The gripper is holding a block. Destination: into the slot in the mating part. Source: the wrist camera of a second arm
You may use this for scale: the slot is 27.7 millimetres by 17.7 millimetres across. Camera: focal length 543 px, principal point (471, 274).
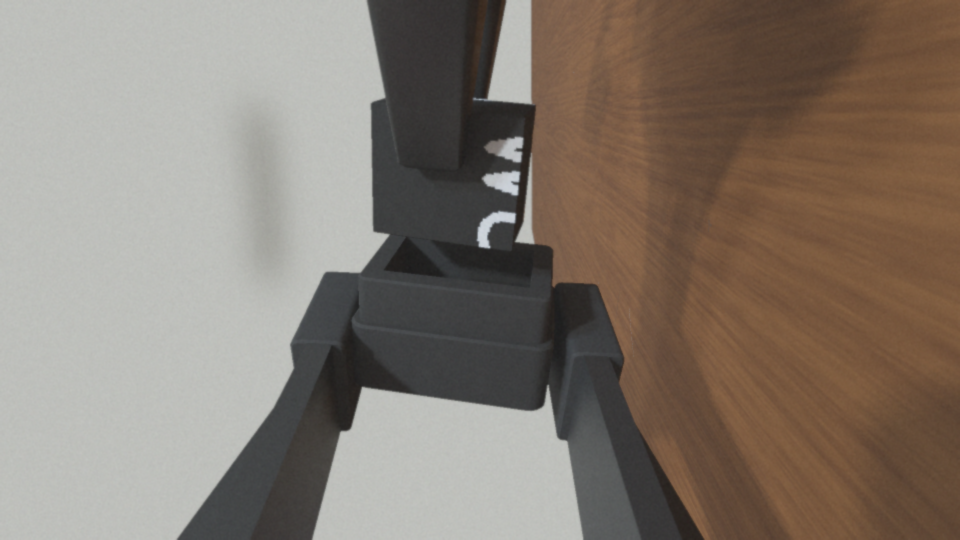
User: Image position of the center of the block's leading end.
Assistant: (451, 227)

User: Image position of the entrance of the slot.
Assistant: (463, 259)

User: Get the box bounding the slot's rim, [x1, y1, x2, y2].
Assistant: [383, 236, 534, 288]

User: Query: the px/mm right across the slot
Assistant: 5.0

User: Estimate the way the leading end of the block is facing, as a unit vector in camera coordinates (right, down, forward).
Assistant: [-0.06, 0.90, 0.42]

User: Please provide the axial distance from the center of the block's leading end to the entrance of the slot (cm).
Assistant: 0.61 cm

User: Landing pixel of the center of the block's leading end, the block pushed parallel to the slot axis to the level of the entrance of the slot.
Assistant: (450, 256)

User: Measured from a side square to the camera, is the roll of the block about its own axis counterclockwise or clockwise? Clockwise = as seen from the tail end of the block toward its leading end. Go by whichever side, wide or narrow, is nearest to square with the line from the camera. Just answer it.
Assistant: Clockwise

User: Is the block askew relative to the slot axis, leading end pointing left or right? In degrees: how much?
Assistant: 0°

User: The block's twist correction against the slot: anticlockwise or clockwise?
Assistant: The twist correction is anticlockwise.

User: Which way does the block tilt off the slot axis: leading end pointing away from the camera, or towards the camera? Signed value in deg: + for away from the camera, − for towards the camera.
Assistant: -1

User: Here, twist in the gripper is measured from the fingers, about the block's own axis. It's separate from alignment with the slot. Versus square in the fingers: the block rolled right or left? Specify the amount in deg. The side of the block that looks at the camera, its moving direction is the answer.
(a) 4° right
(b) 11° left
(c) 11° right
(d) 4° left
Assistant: d

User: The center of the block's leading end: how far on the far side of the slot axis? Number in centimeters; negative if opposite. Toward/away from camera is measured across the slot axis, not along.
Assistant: 0.14

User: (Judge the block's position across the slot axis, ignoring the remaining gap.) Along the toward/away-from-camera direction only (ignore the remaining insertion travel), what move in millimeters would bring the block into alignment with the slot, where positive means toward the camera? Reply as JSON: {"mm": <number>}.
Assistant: {"mm": 1.4}

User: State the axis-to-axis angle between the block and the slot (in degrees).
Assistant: 1°
